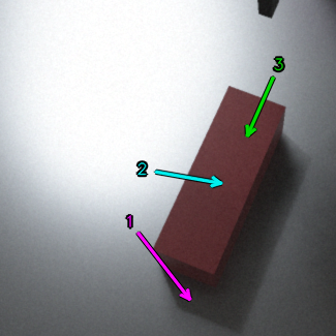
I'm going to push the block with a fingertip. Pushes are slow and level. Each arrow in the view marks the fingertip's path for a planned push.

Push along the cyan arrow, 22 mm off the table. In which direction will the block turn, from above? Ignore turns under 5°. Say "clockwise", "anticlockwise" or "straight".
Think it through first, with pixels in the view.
The push goes from [156, 171] to [220, 183].
In the view, it goes mostly right.
The center of mass is at [222, 185].
The push's line passes through the center of mass.
Pushing right, through the center of mass, slides it with almost no turn.
Answer: straight
